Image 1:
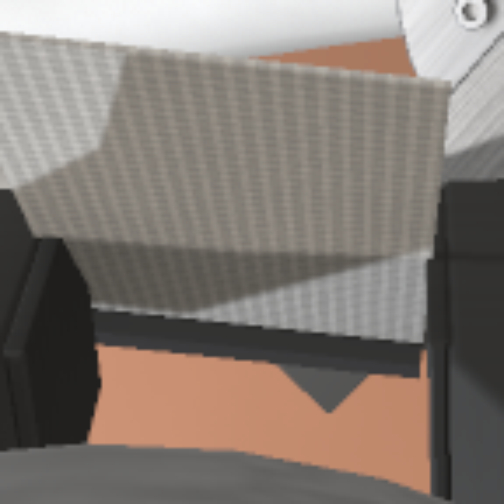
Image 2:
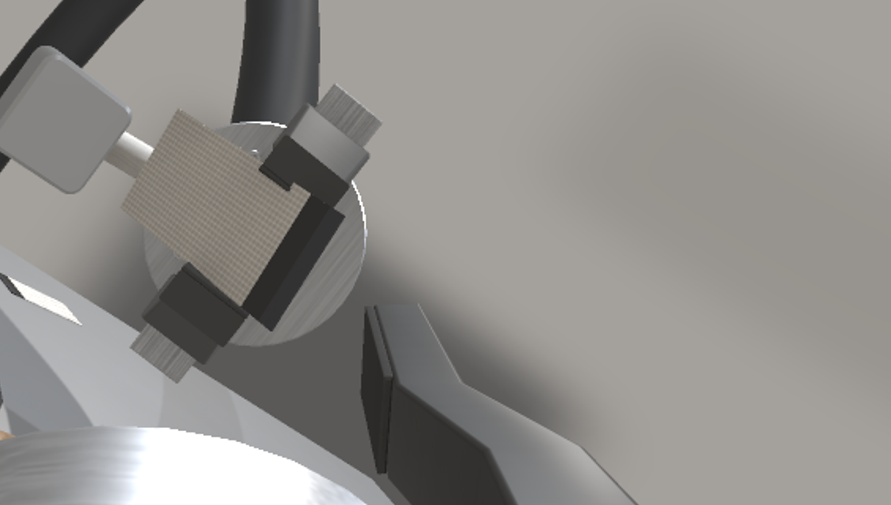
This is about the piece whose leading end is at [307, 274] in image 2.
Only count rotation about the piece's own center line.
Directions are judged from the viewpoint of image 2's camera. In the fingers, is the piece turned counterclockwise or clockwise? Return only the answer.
Counterclockwise
